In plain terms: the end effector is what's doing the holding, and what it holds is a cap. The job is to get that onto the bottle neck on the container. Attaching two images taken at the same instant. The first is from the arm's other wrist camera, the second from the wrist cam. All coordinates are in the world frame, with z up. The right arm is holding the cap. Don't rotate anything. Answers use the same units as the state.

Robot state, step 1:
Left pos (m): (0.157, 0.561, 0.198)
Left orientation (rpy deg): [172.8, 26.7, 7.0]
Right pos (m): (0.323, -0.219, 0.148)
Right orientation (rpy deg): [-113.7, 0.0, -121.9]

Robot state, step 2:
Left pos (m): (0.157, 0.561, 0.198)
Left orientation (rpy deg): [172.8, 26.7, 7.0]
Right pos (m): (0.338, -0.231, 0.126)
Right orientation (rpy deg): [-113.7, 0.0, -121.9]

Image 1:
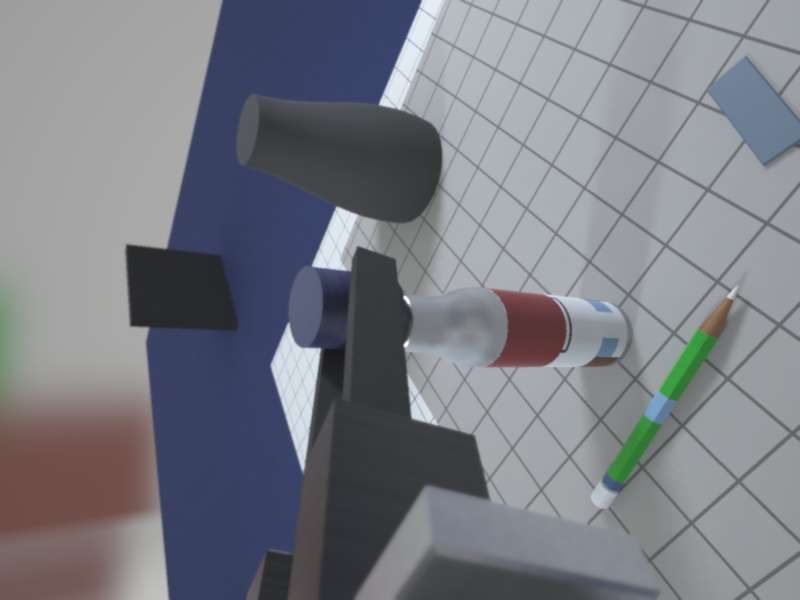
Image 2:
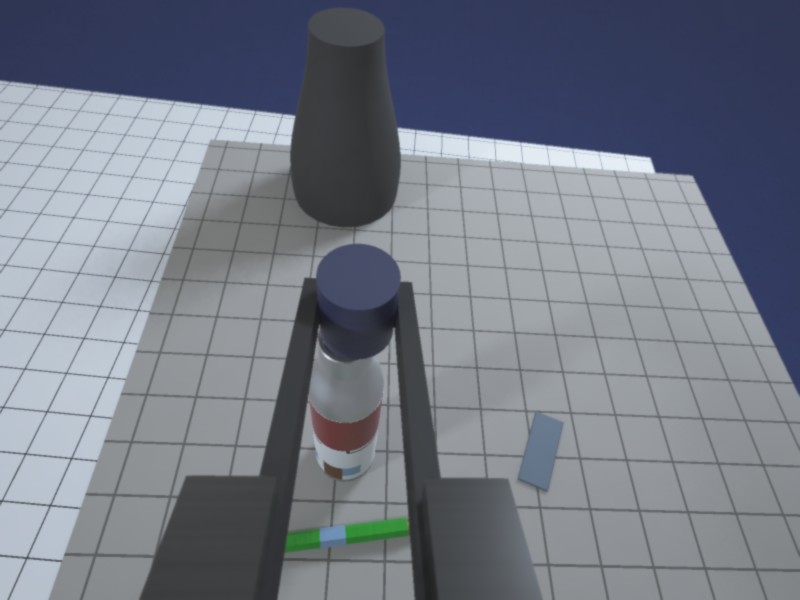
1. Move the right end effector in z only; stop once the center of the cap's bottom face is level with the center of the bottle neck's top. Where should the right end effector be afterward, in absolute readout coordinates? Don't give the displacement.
(0.338, -0.231, 0.121)
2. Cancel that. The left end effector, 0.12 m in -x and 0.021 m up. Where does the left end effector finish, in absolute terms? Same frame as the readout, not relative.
(0.037, 0.561, 0.219)
